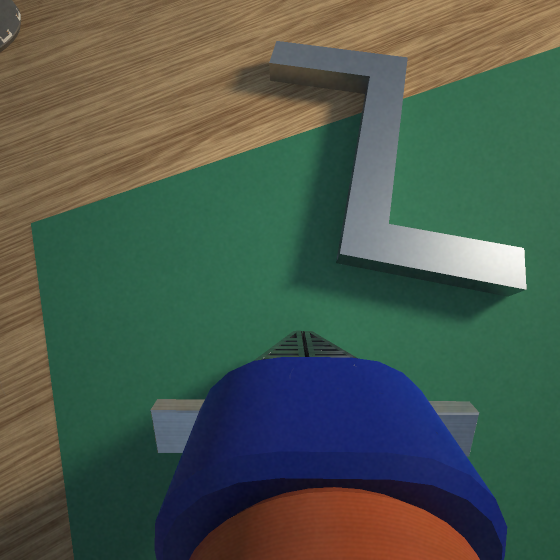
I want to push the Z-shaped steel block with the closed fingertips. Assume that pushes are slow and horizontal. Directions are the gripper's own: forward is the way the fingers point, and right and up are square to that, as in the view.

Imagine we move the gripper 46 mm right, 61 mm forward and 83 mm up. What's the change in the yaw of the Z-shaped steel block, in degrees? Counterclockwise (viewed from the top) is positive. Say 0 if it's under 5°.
0

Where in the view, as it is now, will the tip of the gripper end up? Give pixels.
(372, 175)

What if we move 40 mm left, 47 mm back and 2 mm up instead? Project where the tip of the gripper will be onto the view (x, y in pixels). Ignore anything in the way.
(195, 406)
